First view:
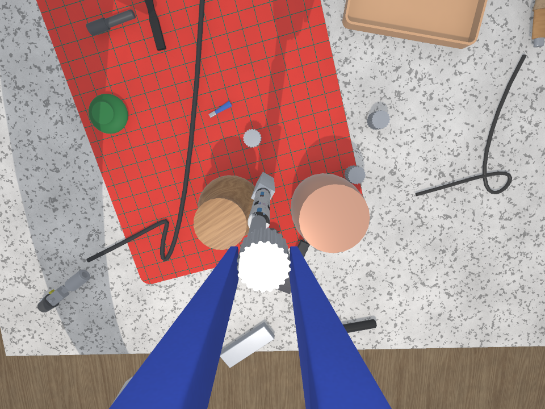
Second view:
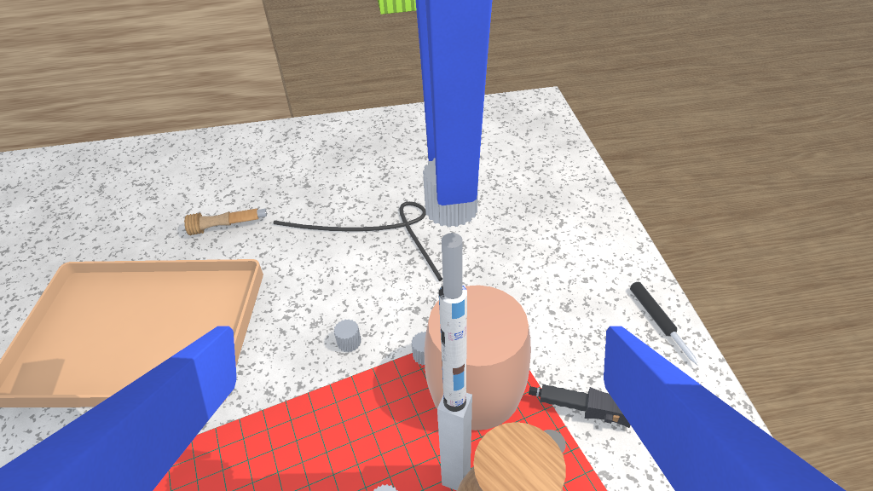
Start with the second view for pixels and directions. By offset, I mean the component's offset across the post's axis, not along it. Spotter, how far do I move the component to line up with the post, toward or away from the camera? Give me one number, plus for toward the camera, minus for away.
+4.4 mm
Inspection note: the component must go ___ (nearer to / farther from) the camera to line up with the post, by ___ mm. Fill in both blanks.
Nearer to, 4.4 mm
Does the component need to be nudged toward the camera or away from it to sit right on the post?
Toward it
